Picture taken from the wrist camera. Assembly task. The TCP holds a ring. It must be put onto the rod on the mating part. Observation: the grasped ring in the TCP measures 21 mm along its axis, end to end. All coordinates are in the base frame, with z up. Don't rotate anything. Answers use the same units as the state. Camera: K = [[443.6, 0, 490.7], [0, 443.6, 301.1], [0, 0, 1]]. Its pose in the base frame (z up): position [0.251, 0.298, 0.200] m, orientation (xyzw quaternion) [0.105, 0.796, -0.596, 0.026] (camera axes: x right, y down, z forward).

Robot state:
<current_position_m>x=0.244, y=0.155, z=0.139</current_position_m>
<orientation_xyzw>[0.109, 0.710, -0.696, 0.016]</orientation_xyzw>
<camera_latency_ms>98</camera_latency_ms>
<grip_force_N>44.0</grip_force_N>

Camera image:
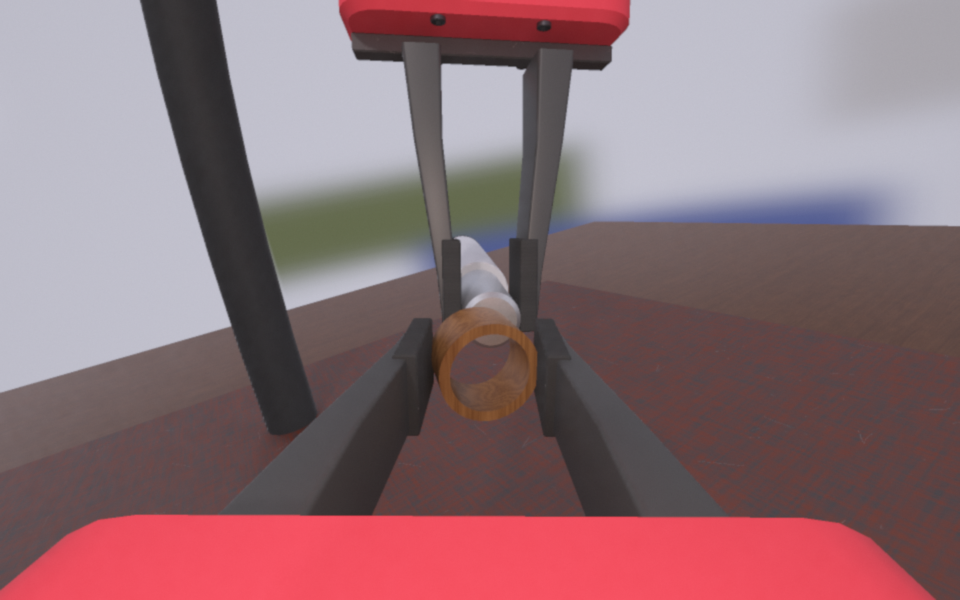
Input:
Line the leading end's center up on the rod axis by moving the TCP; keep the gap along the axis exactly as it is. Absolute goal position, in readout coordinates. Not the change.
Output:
x=0.236, y=0.155, z=0.148
